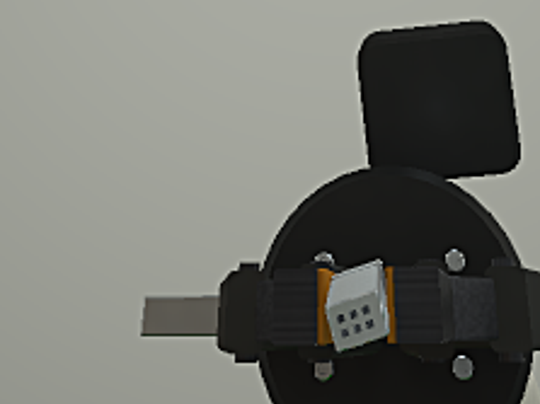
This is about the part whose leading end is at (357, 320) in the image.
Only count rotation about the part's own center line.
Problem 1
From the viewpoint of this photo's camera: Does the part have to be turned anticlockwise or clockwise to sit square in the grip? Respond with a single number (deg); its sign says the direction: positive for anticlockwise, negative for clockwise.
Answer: -16
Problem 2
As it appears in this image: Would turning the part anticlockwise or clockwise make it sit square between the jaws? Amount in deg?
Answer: Clockwise, 16 degrees
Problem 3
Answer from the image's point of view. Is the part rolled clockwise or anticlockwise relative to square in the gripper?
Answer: Anticlockwise
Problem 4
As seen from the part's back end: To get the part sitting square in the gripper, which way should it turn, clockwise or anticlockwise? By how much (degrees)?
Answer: Anticlockwise, 16 degrees
